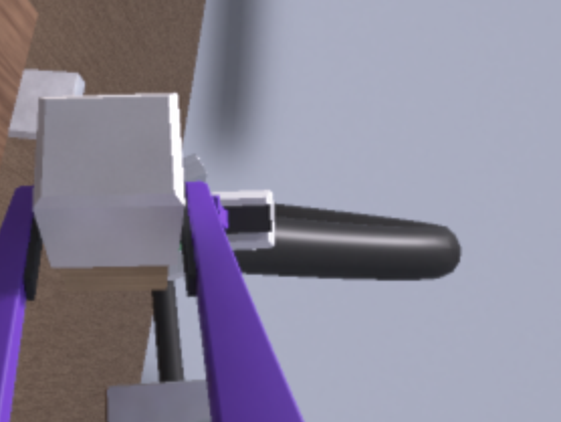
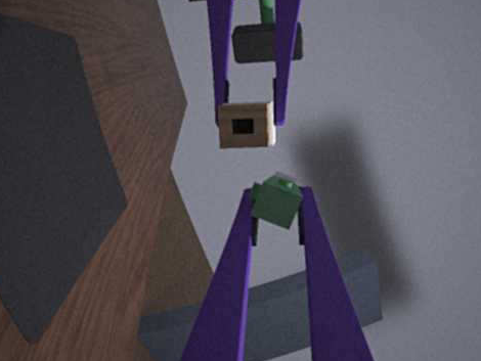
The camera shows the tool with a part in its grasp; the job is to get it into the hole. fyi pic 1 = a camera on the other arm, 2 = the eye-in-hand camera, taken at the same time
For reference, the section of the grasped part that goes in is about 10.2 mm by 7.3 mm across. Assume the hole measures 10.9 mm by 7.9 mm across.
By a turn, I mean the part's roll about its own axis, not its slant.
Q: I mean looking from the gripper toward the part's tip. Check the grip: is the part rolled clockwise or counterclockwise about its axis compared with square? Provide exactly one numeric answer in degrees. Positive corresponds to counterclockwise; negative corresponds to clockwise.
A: -23
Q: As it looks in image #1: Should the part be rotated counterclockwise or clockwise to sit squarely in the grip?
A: Clockwise
